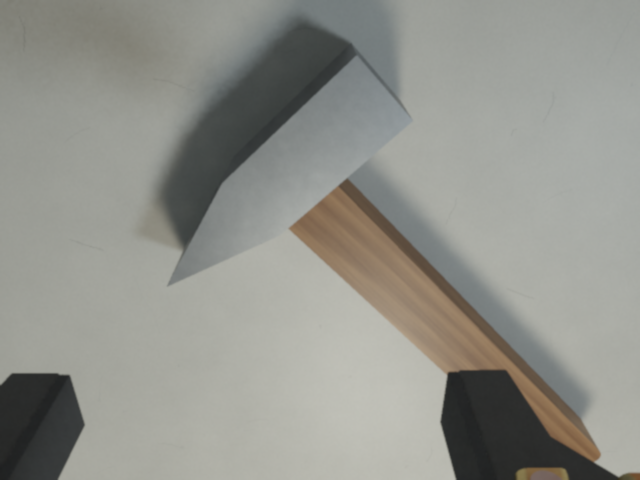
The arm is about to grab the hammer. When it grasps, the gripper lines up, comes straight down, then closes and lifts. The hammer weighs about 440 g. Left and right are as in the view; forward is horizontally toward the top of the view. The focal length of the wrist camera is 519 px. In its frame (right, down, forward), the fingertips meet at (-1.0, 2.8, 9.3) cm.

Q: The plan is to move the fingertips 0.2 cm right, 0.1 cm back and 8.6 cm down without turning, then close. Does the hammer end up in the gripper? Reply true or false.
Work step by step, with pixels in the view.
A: Open fingertips: (190, 205) and (390, 204)
Their height above the table: 2.3 cm
Way in: clear.
The fingers overlap it by 0.3 cm from their tips.
Width at the pads: 4.0 cm
Once gripped, the pads press on it about 10° from head-on.
Weight: about 440 g
Center of mass: (311, 186), 1.7 cm horizontally from the middle of where it's gripped
The pads can hold that.
Answer: true

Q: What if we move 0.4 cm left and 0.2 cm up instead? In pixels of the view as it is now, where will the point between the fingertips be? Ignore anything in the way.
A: (236, 407)

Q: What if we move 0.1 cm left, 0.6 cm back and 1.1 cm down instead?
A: (265, 380)
